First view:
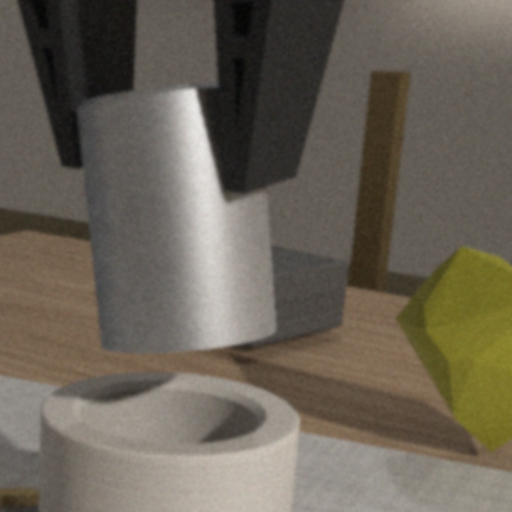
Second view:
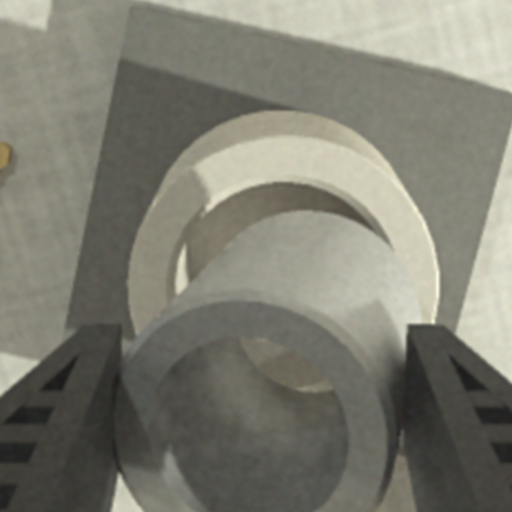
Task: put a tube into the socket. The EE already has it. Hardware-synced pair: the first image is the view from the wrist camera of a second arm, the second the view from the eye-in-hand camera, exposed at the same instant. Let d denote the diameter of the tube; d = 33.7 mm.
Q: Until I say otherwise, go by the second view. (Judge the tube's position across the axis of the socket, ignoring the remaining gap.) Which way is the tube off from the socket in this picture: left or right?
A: right
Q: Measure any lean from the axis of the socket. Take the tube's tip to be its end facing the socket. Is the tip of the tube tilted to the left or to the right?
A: The tip is tilted to the right.
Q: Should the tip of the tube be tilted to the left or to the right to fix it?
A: The tip should be tilted to the left.
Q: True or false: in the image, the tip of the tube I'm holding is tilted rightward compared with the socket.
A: True
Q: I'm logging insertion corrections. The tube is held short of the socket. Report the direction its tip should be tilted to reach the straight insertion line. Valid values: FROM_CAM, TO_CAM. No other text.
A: TO_CAM
